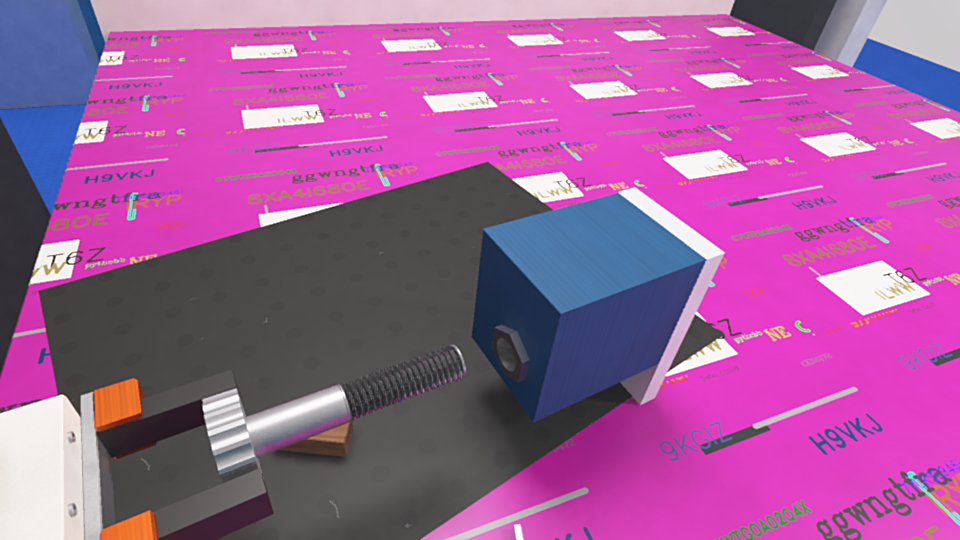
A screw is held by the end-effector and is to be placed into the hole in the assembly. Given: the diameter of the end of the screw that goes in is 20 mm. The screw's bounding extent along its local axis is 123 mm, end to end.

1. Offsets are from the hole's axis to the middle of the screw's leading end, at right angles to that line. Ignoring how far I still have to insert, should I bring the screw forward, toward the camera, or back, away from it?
I should bring it back.
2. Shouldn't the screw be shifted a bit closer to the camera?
No
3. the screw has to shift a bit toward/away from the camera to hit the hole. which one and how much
away, 9.0 mm
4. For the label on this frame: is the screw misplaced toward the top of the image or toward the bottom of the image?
Top
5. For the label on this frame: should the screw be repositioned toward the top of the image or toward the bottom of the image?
Bottom
